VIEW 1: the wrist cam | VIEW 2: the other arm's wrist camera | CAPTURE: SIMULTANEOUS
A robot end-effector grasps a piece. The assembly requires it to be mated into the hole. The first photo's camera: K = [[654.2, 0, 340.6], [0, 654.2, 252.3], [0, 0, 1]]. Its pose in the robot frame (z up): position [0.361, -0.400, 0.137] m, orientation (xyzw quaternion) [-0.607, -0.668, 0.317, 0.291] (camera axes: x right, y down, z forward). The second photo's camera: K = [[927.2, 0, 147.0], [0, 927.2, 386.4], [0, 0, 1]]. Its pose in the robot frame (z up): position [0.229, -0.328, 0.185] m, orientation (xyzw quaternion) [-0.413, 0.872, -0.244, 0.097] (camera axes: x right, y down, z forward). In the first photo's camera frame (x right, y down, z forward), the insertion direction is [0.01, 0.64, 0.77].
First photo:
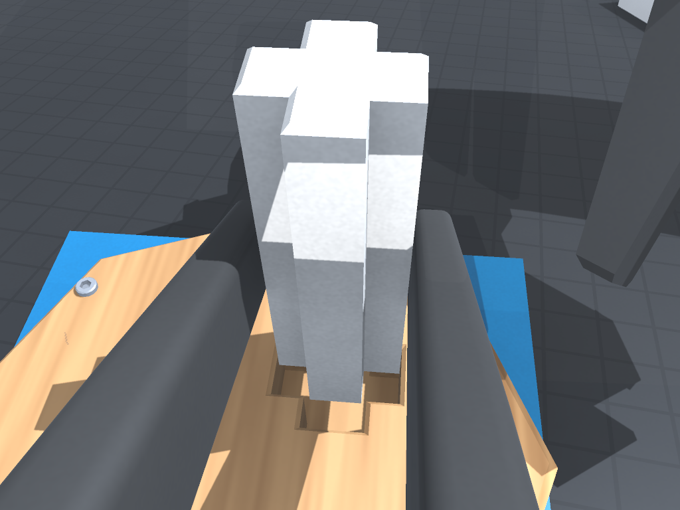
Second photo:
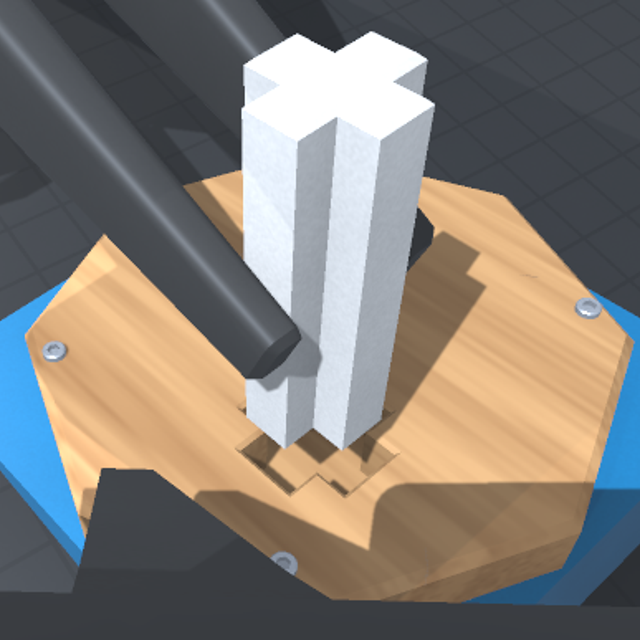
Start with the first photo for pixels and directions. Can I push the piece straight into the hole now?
Yes. It's lined up and straight, so guide it straight in.
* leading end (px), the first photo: [341, 350]
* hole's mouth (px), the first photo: [337, 369]
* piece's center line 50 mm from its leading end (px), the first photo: [335, 167]
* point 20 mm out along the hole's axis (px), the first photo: [336, 316]
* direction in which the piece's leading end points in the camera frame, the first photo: [0.02, 0.64, 0.77]
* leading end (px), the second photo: [312, 400]
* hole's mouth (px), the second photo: [316, 428]
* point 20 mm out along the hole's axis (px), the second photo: [322, 360]
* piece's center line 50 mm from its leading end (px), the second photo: [328, 181]
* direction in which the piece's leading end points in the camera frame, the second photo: [0.09, 0.63, 0.77]
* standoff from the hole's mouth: 8.9 mm
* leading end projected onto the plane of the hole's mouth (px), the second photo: [310, 429]
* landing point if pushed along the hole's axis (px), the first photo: [341, 372]
